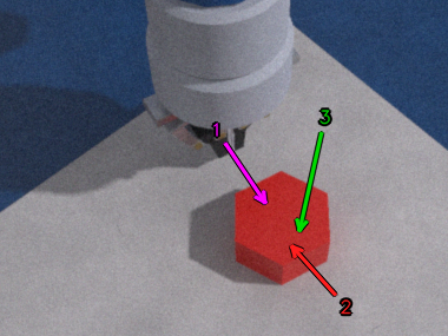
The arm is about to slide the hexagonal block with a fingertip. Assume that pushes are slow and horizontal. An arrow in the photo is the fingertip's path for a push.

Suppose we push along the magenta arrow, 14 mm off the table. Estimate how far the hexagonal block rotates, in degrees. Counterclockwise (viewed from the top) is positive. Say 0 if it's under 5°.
0
